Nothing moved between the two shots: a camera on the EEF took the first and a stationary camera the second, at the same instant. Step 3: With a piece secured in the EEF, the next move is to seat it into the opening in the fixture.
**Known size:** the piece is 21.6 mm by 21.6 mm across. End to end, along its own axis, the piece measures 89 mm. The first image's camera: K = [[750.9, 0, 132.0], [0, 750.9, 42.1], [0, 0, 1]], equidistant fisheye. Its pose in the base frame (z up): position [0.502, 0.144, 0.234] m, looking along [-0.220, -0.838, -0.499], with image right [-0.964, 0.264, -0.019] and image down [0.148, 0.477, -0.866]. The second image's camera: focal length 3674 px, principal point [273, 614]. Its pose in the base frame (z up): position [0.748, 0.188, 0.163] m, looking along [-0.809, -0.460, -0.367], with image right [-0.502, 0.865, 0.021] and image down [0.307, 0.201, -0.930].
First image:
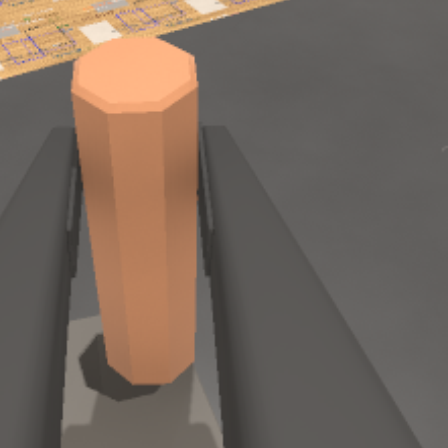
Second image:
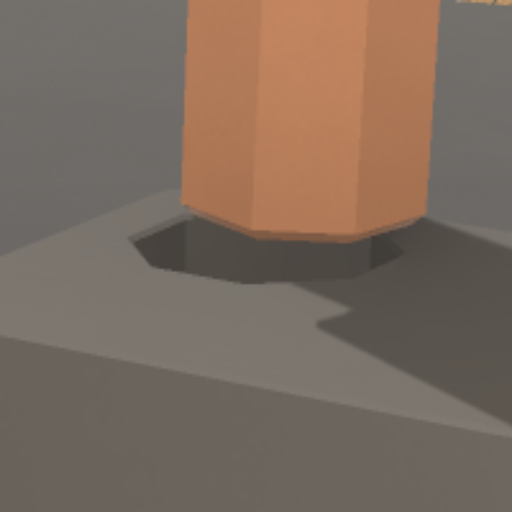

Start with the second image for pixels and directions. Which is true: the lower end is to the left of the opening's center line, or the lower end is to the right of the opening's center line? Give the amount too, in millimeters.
right, 3.2 mm

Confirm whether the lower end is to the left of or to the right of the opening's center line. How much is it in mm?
right, 3.2 mm

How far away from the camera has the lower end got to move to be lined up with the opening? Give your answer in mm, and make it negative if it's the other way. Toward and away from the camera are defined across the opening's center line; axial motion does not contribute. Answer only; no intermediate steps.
-6.2

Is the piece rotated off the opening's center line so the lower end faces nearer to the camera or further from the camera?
further

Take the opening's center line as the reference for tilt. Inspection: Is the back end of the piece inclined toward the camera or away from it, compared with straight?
The back end is inclined 3.9° toward the camera.
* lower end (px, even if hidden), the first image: [150, 350]
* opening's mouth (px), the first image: [124, 362]
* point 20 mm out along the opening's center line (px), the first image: [122, 313]
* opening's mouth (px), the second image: [265, 245]
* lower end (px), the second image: [302, 204]
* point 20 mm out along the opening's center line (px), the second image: [270, 20]
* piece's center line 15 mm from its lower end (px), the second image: [311, 42]
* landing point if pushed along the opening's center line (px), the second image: [302, 227]
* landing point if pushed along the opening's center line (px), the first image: [150, 355]

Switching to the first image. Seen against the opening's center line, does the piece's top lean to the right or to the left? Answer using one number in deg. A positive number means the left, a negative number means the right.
1.8

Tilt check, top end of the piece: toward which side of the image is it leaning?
Left

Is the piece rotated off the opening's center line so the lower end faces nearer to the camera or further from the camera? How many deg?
further, 3.7°

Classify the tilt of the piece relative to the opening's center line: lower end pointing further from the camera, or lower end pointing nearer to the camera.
further

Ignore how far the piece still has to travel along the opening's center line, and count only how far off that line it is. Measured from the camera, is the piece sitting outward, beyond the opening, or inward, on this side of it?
Outward
